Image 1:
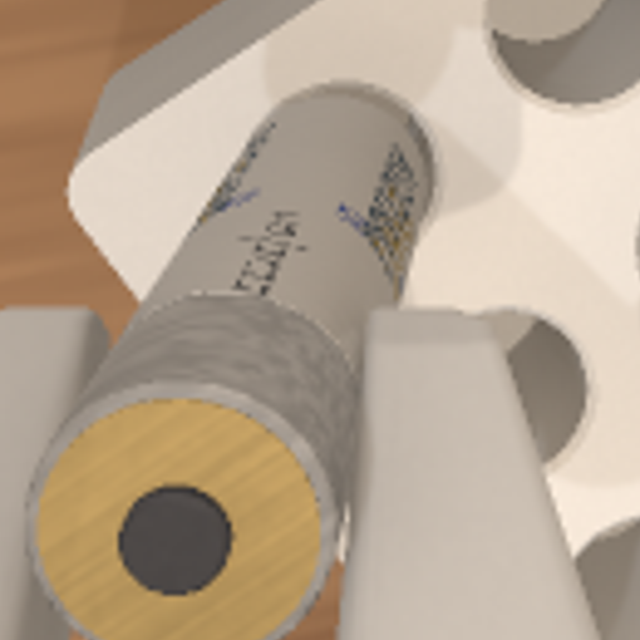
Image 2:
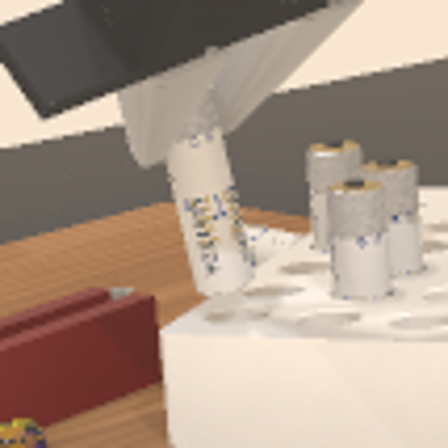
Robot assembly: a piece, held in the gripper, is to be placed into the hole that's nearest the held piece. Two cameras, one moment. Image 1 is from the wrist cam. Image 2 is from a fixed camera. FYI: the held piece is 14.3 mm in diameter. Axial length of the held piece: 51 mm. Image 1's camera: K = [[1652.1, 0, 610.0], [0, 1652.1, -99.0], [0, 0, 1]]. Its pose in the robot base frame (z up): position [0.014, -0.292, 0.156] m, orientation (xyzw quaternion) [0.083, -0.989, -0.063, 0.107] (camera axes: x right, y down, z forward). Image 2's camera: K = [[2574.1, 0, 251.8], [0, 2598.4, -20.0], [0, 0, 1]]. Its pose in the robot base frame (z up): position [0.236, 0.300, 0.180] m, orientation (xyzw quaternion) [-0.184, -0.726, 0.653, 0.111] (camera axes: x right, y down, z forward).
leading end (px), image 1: (333, 185)
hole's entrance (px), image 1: (342, 181)
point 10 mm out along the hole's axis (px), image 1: (348, 222)
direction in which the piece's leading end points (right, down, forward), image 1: [-0.03, -0.15, 0.99]
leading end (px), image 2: (226, 284)
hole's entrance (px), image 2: (236, 314)
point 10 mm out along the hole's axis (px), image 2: (233, 273)
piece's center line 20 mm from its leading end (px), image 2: (207, 205)
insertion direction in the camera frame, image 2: [0.08, 0.99, 0.12]
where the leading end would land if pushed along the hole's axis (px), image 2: (228, 314)
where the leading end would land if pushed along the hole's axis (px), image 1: (329, 157)
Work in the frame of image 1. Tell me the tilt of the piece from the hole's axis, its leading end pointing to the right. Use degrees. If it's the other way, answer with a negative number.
10.1
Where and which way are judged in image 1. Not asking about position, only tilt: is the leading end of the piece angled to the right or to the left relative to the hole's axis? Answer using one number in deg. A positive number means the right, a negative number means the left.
10.1
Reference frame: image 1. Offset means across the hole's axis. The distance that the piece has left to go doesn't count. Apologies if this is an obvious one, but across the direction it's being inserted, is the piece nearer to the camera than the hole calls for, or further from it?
nearer
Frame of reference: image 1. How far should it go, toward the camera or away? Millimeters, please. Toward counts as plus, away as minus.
-2.1 mm
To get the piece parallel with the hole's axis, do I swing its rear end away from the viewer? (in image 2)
yes
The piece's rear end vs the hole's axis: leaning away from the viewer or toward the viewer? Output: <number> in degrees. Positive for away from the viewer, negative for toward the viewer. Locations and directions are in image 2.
-5.7
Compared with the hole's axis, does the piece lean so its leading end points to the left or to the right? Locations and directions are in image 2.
right
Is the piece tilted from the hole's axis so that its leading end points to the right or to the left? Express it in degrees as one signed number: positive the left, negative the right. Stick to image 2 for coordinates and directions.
-8.5
